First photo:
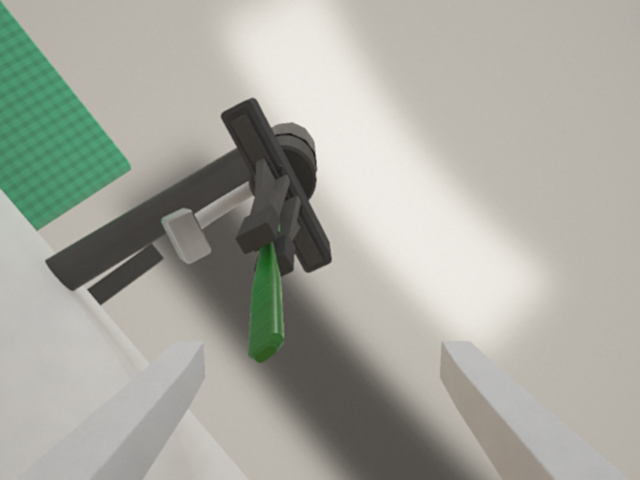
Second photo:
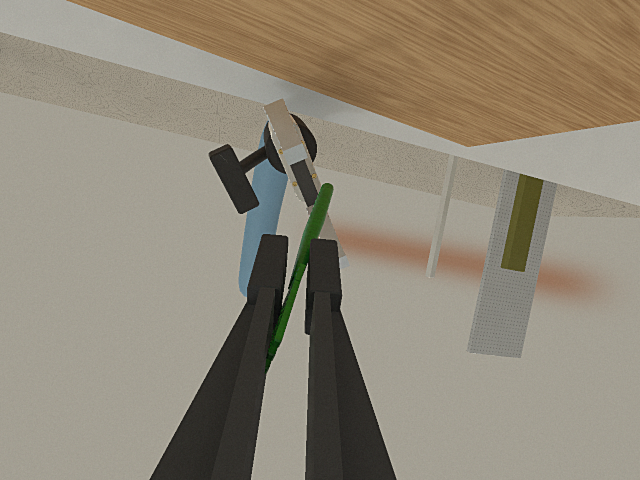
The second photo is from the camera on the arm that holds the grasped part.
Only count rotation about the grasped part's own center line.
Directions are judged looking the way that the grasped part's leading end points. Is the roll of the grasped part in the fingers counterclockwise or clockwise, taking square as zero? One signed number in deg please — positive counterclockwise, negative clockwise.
-15.5
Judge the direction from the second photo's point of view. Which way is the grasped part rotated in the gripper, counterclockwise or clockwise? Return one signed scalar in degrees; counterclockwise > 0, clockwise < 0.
-15.5
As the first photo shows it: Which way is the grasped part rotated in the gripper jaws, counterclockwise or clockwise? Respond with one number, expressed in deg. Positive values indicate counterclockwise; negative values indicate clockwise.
15.5
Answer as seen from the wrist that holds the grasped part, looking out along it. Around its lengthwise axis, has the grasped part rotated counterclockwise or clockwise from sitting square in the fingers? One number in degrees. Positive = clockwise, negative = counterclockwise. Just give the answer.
15.5
